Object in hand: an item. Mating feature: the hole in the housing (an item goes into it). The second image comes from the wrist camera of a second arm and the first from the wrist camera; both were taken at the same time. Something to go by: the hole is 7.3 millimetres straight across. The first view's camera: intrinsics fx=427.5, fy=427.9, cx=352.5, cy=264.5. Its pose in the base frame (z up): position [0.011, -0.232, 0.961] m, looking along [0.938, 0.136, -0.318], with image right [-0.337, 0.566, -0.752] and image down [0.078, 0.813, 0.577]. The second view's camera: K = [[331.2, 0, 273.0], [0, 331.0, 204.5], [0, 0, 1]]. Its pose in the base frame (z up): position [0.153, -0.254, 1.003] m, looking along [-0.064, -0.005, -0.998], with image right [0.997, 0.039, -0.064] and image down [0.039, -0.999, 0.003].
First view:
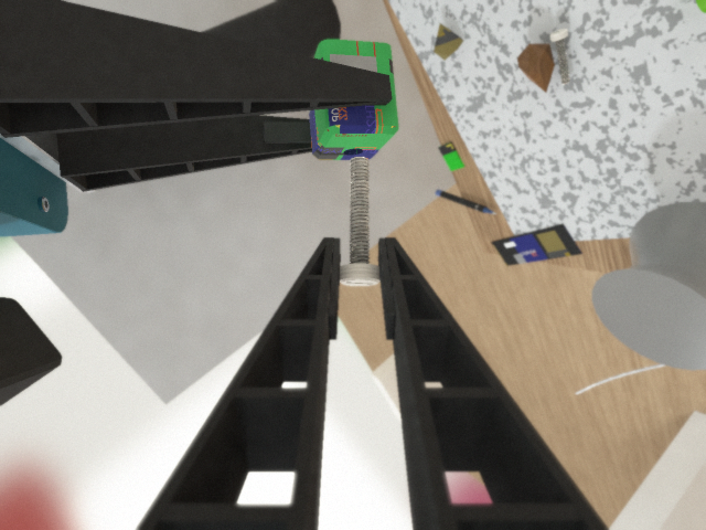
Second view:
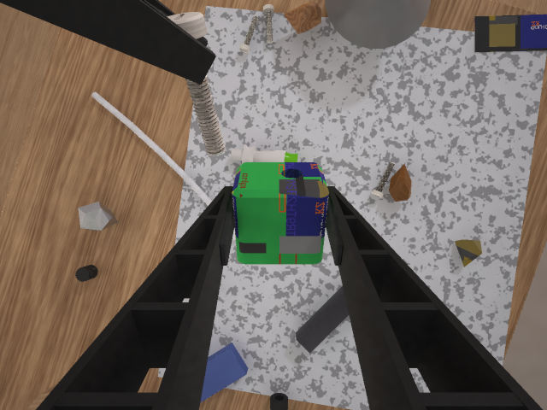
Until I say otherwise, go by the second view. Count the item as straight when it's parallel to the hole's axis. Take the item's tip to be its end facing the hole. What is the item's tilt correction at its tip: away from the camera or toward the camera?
The tip needs 7° toward the camera.
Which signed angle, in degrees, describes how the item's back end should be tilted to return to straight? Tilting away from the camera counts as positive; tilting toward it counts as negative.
+7°
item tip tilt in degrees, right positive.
8
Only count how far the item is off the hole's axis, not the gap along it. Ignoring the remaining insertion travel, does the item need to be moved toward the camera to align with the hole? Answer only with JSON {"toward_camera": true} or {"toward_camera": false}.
{"toward_camera": false}
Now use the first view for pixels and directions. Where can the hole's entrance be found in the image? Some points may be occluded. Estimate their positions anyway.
[353, 151]
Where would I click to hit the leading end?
[359, 160]
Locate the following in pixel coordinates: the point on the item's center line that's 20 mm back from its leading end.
[359, 224]
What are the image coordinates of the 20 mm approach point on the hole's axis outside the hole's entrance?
[358, 207]
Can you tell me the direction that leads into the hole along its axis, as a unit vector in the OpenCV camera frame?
[-0.09, -0.99, 0.05]
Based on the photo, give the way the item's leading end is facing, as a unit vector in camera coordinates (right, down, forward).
[0.00, -0.98, 0.21]
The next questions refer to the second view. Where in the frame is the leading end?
[216, 150]
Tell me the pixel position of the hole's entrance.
[291, 173]
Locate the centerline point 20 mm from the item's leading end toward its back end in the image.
[198, 87]
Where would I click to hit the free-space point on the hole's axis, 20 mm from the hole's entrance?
[293, 115]
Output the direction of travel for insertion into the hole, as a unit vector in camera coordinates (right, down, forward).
[0.00, 0.85, 0.53]
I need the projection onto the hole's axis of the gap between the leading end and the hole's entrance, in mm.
10.7 mm
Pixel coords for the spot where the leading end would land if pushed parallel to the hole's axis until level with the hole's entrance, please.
[219, 181]
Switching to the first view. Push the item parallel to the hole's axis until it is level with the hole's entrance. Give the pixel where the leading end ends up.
[356, 125]
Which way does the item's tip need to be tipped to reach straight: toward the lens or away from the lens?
Toward the lens, by 9°.
